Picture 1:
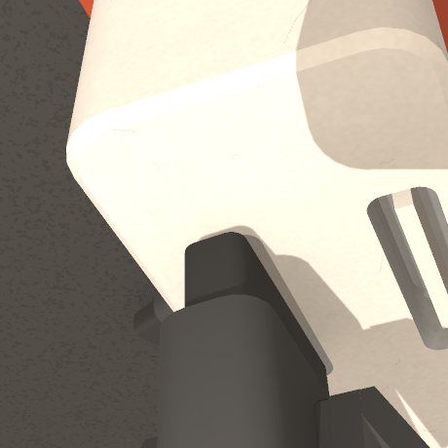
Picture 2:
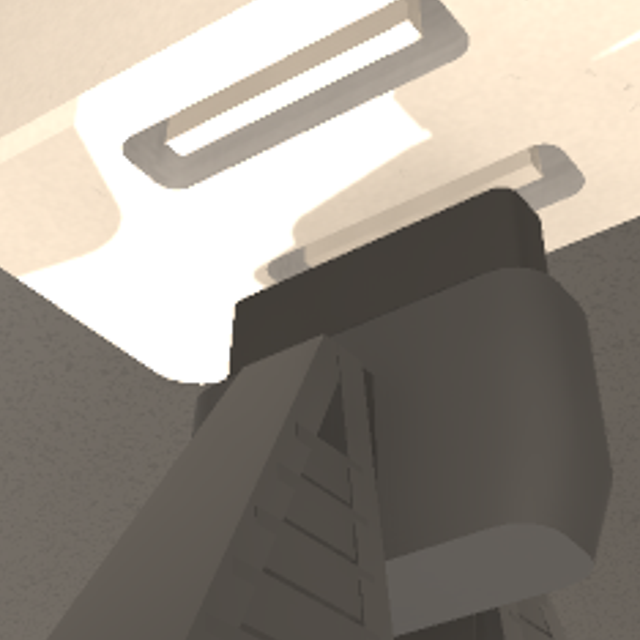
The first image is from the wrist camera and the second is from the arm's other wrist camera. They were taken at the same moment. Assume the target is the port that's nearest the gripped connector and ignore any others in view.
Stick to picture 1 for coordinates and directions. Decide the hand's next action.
Swing the gripped connector's tail end 2° to the left, pivoting on its leading end. Move the gripped connector 1.1 mm to the right and 4.1 mm away from the viewer. Then slide it straight in.
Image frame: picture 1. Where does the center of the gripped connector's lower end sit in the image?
(260, 314)
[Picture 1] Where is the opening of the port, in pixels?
(269, 316)
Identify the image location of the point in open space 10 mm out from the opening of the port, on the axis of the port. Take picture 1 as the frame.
(272, 384)
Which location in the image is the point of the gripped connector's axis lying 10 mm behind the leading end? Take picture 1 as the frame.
(266, 384)
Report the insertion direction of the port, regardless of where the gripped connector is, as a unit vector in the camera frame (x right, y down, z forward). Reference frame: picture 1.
[-0.03, -0.70, 0.72]
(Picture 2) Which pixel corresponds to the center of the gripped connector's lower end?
(381, 265)
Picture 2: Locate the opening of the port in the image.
(420, 227)
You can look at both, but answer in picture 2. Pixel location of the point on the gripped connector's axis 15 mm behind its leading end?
(383, 408)
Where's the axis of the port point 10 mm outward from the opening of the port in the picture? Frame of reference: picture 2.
(427, 318)
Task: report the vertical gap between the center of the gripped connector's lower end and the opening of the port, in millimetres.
2.6 mm
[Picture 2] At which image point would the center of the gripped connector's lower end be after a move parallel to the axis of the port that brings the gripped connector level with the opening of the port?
(380, 242)
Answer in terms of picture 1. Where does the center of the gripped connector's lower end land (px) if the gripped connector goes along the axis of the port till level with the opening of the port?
(260, 296)
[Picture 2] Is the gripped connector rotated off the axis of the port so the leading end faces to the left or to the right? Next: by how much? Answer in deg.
Right, 1°
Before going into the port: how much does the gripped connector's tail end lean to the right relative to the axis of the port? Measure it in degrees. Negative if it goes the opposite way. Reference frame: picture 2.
-1
